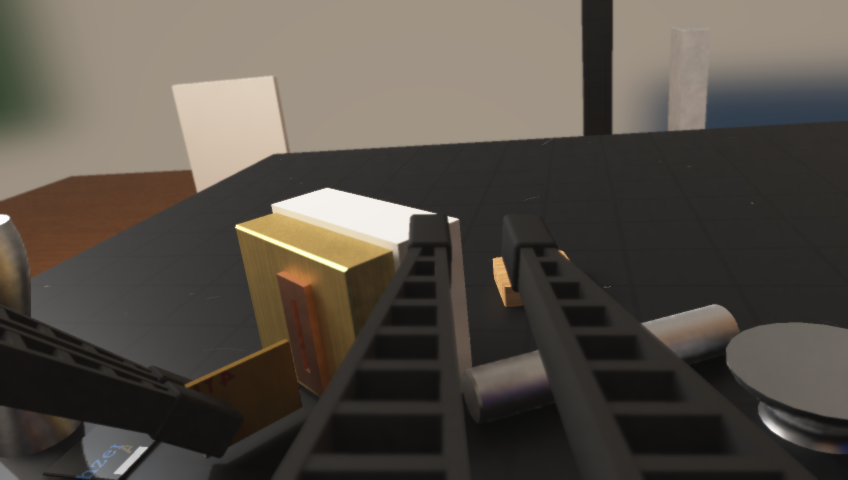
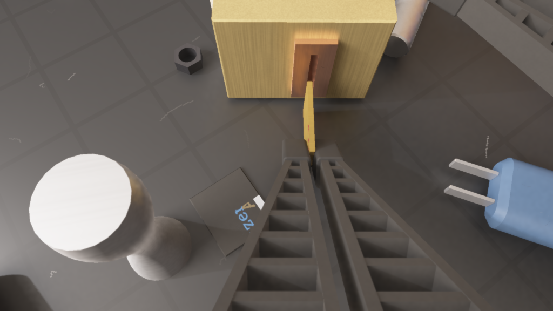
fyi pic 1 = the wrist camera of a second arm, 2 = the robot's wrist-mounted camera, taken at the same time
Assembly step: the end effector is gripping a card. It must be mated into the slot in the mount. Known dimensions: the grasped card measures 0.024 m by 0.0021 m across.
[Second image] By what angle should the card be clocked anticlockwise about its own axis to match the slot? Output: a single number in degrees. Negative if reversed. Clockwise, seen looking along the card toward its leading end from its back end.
0

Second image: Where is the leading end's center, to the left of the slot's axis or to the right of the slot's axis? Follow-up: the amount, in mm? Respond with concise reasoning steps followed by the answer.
Leading end at (307, 96), slot at (312, 73)
Gap along the axis ≈ 3.8 mm
Pushed straight in, it lands at (307, 88)
Its miss has a component of 5.4 px to the left
Scale that way ≈ 2.31 px/mm
Offset = 5.4 / 2.31 = 2.3 mm
Answer: Left, 2.3 mm

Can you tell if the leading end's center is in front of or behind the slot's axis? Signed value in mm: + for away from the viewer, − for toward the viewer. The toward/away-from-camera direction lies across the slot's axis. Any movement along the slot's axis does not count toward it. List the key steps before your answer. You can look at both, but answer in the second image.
The second image: leading end at (307, 96), slot at (312, 73)
The first image: leading end at (294, 373), slot at (300, 336)
Let g be the gap along the axis, d the offset away from the second image's camera, and s the offset to the right in the second image
s ≈ -2.4 mm
In the second image it looks 9.7 mm out along the axis: 0.82 g + 0.57 d = 9.7
In the first image it looks 9.7 mm across the axis (down is positive): 0.92 d + 0.4 s = 9.7
Solving: g = 3.8 mm, d = 11.6 mm
Answer: 11.6

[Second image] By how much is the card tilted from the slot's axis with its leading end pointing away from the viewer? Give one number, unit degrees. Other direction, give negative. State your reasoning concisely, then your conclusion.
If it were straight, the card would be seen about 59° from end-on
It's seen about 59° from end-on
Its back end leans 59 - 59 = 0°
Answer: 0
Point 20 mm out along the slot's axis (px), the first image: (240, 364)
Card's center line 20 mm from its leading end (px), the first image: (235, 403)
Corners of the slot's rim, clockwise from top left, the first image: (290, 298), (296, 301), (310, 373), (304, 369)
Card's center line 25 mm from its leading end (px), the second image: (309, 147)
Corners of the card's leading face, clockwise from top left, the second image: (307, 81), (312, 81), (307, 109), (303, 109)
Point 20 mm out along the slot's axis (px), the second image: (313, 115)
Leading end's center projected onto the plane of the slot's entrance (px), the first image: (305, 368)

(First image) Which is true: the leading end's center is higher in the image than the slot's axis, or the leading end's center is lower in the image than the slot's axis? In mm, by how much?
Lower, 9.5 mm
